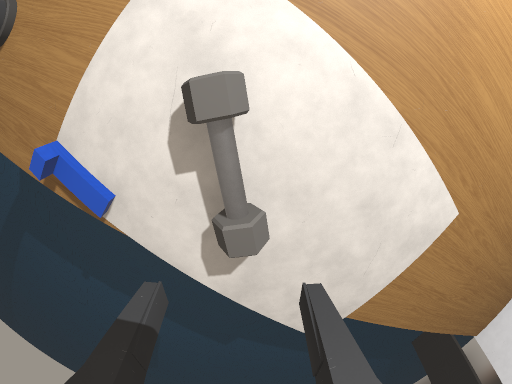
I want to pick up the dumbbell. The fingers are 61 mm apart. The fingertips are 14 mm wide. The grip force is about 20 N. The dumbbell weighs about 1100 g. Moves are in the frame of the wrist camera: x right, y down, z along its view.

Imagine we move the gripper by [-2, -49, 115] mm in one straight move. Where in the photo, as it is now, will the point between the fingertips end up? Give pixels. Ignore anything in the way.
[241, 187]

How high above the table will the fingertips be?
49 mm

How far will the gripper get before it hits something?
All the way

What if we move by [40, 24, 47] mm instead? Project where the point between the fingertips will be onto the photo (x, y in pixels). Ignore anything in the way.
[300, 296]

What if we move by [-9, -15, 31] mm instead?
[219, 246]
